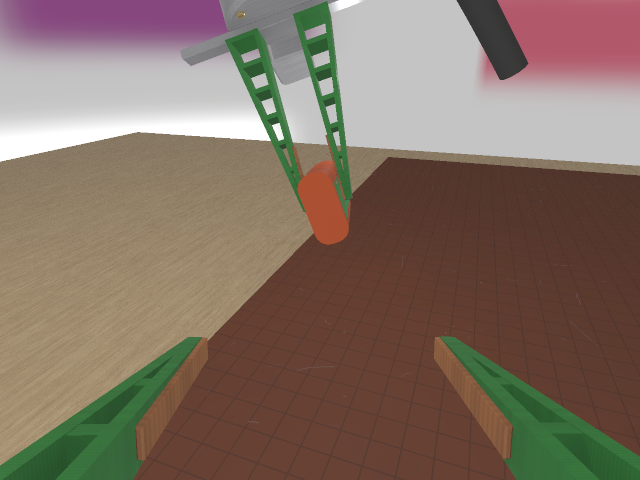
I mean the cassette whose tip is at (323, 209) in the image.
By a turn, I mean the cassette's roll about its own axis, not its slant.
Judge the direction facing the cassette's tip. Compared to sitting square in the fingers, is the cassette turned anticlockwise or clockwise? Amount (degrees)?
3.4° anticlockwise
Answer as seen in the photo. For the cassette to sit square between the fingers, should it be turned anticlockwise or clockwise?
clockwise
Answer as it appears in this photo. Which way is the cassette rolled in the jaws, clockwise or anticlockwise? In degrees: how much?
3.4° anticlockwise
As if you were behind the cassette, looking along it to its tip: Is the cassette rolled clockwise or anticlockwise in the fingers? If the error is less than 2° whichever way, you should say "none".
clockwise
